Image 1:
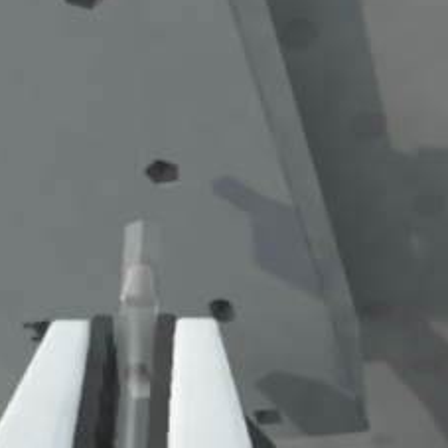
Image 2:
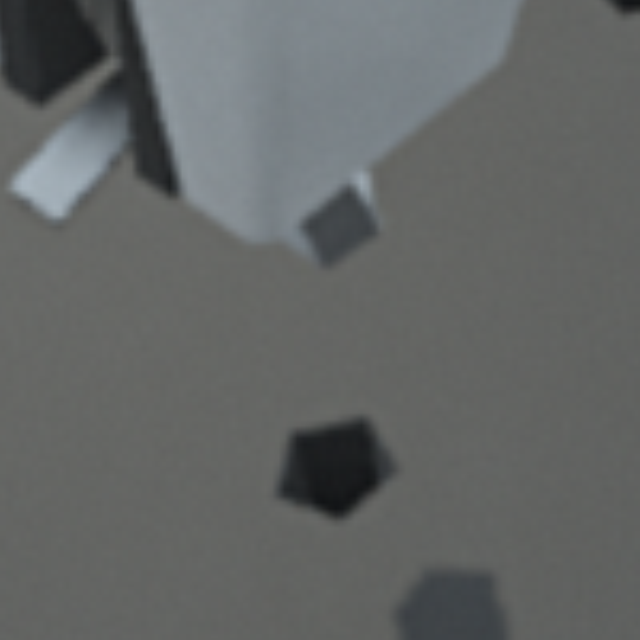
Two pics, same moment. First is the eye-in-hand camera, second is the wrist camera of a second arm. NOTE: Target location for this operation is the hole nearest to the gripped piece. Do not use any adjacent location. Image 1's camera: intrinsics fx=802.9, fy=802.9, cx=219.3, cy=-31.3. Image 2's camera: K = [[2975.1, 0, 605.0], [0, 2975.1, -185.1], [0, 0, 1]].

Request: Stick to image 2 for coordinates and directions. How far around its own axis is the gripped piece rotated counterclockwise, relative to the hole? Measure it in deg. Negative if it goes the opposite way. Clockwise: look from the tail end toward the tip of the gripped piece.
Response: -15

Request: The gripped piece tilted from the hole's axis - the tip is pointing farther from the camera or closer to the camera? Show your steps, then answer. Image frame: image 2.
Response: If it were straight, the gripped piece would be seen about 42° from end-on
It's seen about 32° from end-on
Its tail end leans 42 - 32 = 10° closer to the camera, so its tip points farther from the camera
Answer: Farther

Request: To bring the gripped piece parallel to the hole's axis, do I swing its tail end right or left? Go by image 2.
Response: Right

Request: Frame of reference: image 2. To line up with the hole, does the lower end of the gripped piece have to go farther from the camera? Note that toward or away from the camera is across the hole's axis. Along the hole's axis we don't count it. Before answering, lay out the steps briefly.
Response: Image 2: tip at [333, 220], hole at [334, 467]
Image 1: tip at [143, 227], hole at [162, 173]
Let g be the gap along the axis, d the offset away from image 2's camera, and s the offset to the right in image 2
s ≈ 2.2 mm
In image 2 it looks 8.6 mm out along the axis: 0.61 g + 0.79 d - 0.01 s = 8.6
In image 1 it looks 6.1 mm out along the axis: 0.74 g - 0.3 d - 0.6 s = 6.1
Solving: g = 11.0 mm, d = 2.4 mm
Answer: No
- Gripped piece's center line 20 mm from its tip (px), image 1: [133, 427]
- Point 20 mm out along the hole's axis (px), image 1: [141, 318]
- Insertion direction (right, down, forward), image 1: [0.05, -0.55, 0.84]
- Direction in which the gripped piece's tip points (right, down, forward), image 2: [0.20, 0.57, 0.80]
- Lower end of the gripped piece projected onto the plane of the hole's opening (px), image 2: [377, 404]
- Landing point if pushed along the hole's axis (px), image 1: [155, 155]

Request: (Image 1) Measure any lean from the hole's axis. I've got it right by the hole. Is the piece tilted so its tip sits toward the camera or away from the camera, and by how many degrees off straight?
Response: Tip toward the camera, 13°

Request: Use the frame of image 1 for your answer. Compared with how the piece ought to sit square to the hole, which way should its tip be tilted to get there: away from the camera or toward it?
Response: Away from the camera
